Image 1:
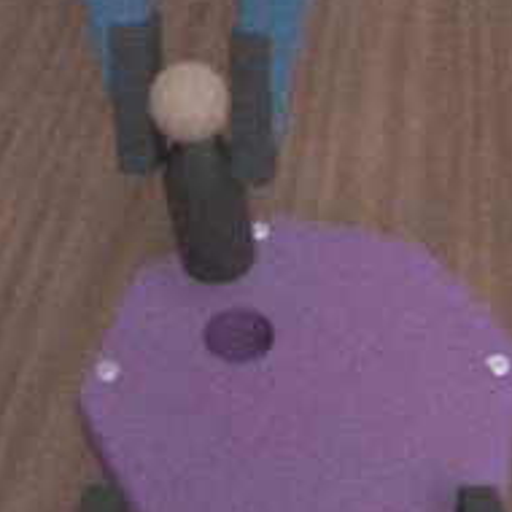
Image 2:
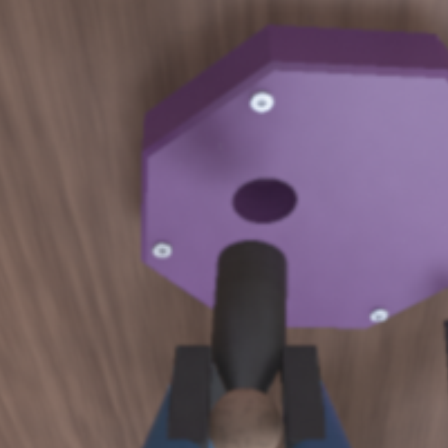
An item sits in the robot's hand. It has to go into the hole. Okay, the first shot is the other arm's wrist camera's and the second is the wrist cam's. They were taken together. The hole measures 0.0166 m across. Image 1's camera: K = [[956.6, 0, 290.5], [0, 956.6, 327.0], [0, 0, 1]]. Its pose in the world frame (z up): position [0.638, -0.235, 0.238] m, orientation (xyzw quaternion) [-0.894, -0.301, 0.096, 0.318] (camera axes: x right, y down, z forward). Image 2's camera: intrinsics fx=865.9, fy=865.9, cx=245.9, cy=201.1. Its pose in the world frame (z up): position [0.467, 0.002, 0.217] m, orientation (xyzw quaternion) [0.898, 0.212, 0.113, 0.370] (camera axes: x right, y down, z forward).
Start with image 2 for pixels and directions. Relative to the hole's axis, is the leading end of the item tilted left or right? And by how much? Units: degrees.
right, 5 deg
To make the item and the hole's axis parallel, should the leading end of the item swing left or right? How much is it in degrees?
left, 5 deg
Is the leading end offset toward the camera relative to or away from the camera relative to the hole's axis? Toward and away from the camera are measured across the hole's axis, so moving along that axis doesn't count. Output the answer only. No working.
toward
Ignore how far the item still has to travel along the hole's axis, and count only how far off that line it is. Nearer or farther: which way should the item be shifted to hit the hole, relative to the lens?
Farther
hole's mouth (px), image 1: (238,335)
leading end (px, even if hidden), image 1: (219,257)
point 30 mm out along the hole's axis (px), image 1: (235,245)
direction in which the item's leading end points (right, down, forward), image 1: [0.07, 0.61, 0.79]
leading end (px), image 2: (252,261)
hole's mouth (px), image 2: (264,201)
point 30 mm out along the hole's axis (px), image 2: (272,295)
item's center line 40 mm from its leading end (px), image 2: (245,417)
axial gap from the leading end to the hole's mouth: 2.22 cm
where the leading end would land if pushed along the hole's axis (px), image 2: (247,193)
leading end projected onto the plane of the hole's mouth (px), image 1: (223,322)
